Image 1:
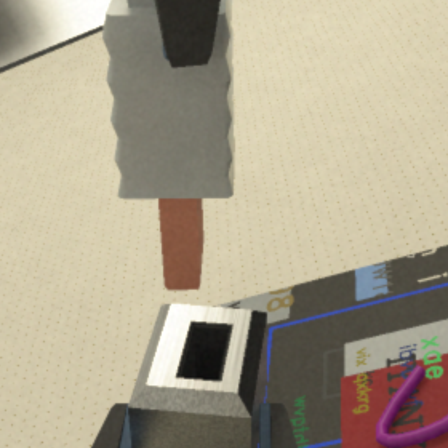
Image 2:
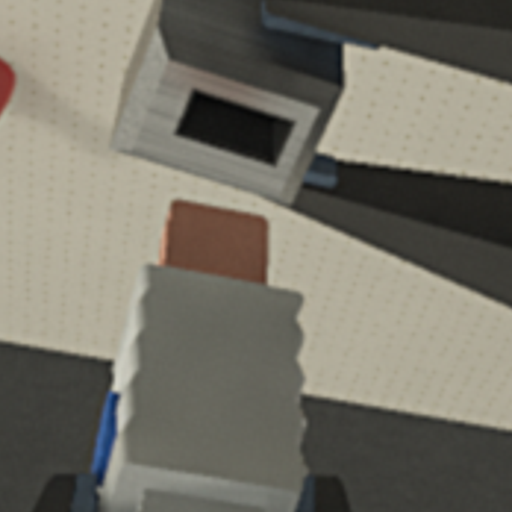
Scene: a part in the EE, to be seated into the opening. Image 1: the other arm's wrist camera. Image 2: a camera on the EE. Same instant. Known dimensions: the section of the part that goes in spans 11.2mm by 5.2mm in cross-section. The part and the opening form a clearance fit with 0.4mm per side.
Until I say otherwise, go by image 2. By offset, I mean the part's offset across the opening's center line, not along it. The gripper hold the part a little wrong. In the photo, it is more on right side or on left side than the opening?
Left side

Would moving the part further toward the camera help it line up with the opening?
Yes

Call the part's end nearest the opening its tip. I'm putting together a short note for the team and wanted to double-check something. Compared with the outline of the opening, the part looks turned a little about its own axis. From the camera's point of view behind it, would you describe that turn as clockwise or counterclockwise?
Counterclockwise

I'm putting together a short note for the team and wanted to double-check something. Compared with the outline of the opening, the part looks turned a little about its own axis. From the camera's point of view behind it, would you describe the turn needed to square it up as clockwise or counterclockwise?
Clockwise

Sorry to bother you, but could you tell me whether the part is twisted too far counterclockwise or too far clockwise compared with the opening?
Counterclockwise
